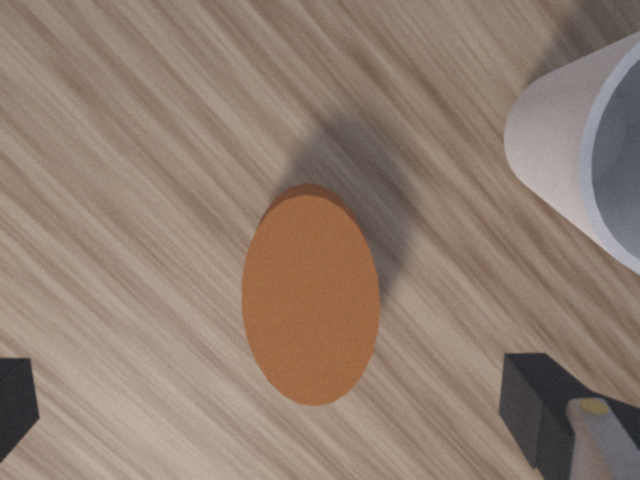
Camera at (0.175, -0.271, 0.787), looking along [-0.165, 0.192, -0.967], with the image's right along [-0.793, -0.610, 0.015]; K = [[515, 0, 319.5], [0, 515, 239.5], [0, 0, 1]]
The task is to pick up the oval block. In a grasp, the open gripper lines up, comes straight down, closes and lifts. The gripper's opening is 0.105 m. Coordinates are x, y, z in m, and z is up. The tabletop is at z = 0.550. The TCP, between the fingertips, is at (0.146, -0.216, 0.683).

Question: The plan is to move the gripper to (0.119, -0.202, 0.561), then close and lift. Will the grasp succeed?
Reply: Yes.

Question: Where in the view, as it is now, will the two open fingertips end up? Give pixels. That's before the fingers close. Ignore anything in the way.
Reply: (205, 301) and (429, 300)

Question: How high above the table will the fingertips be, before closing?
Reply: 0.011 m

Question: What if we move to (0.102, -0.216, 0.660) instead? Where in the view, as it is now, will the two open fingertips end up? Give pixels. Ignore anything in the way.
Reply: (213, 427) and (583, 423)

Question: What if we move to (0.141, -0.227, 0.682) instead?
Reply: (77, 363) and (543, 359)

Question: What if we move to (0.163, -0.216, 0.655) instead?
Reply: (32, 298) and (418, 295)
